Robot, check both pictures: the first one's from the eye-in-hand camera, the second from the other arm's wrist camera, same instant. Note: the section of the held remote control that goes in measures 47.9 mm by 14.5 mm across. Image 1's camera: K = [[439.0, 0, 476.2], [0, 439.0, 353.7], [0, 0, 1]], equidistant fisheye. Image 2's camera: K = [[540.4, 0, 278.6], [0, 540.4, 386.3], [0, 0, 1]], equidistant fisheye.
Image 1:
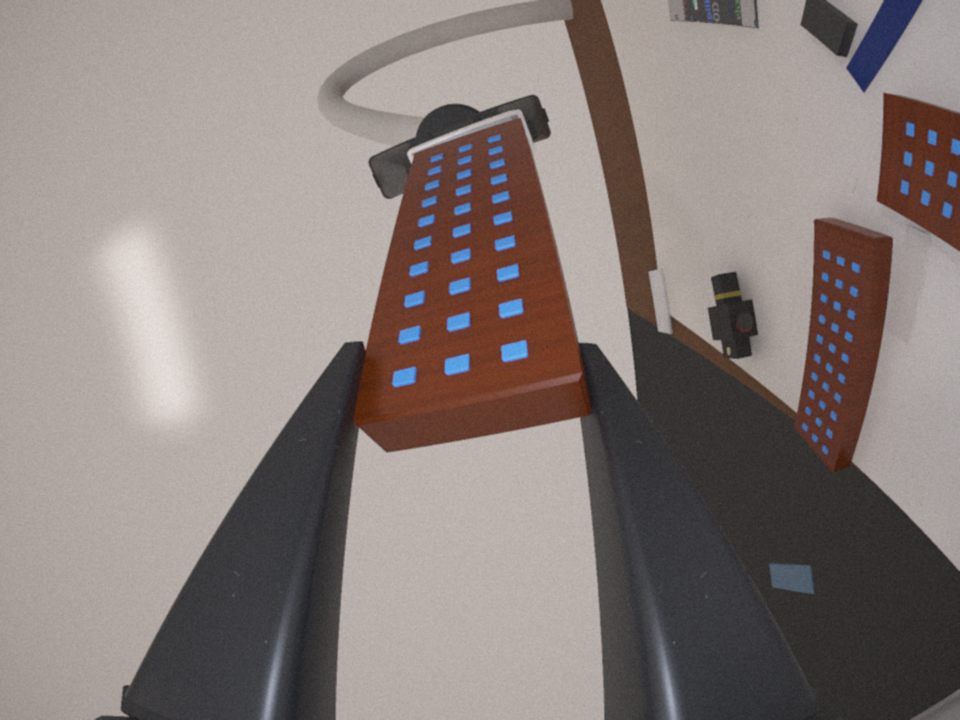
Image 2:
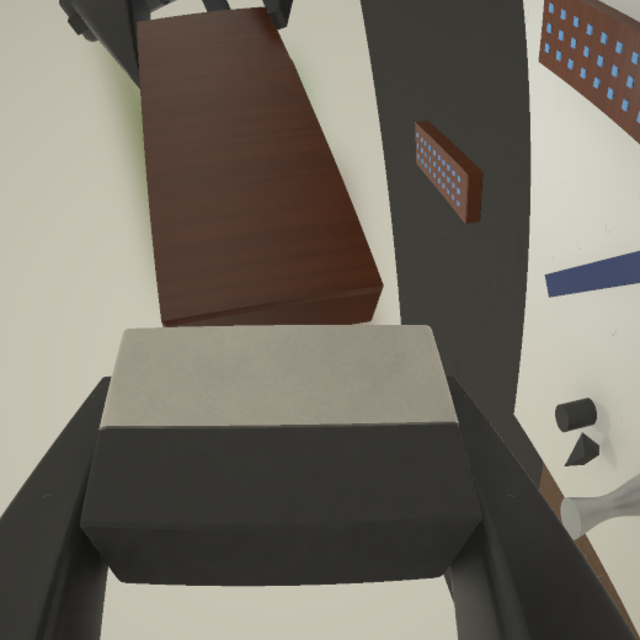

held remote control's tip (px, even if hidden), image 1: (472, 148)
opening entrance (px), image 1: (472, 151)
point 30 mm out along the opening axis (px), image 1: (478, 155)
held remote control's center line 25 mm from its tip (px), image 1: (472, 172)
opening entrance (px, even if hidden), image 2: (277, 368)
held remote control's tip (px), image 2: (275, 323)
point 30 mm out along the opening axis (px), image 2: (275, 274)
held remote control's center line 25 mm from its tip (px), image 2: (254, 236)
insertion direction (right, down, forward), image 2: [0.02, 0.76, -0.65]
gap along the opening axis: 16.2 mm
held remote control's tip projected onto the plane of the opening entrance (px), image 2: (276, 378)
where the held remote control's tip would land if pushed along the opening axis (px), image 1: (469, 146)
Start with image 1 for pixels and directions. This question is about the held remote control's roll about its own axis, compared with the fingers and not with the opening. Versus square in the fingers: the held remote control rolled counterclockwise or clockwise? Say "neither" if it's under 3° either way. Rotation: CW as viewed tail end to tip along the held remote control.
counterclockwise
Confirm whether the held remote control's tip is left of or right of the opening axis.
left
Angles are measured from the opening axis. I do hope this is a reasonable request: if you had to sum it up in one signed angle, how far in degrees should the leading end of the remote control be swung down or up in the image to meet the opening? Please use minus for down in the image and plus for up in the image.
-20°
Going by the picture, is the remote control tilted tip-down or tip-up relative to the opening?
tip-up
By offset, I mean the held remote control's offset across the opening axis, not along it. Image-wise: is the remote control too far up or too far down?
Too far up
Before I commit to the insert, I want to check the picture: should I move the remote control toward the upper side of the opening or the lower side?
Move it toward the lower side in the picture.
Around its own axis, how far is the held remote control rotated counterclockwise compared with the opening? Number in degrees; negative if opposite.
0
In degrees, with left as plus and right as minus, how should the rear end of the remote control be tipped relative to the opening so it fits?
-4°
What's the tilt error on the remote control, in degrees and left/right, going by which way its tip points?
4° right
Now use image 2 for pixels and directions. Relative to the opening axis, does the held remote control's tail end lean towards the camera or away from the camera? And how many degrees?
17° towards
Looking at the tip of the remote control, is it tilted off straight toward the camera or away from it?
Away
